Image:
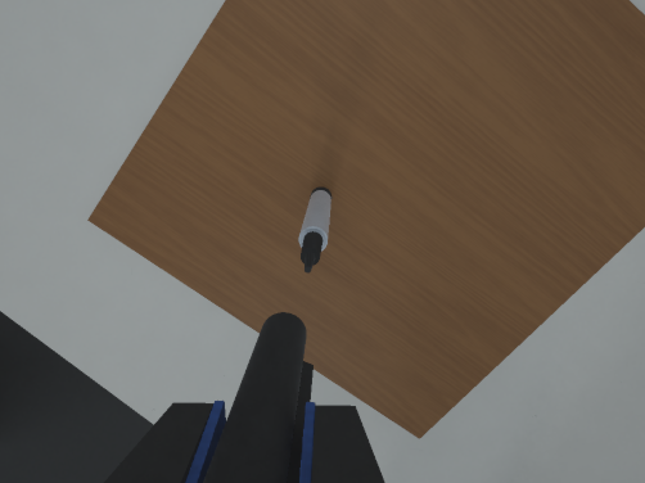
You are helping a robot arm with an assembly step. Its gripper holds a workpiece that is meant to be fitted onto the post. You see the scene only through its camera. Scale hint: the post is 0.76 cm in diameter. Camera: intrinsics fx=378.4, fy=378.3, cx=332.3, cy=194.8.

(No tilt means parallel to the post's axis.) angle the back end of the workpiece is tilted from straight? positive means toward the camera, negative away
+7°
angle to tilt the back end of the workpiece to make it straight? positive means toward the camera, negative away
-7°
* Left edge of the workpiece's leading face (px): (261, 328)
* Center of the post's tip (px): (307, 269)
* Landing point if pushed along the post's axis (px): (297, 277)
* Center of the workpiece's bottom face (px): (284, 333)
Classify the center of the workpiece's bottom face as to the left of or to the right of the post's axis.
Left
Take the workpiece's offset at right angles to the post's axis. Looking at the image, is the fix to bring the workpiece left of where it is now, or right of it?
The fix is to bring it right.
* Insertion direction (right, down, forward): [0.02, -0.26, 0.97]
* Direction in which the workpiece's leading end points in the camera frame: [0.00, -0.14, 0.99]
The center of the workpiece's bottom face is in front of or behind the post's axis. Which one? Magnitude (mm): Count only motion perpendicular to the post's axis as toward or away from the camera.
Behind, 3.4 mm
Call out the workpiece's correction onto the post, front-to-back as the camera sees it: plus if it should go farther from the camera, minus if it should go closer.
-3.4 mm
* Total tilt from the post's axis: 7 deg
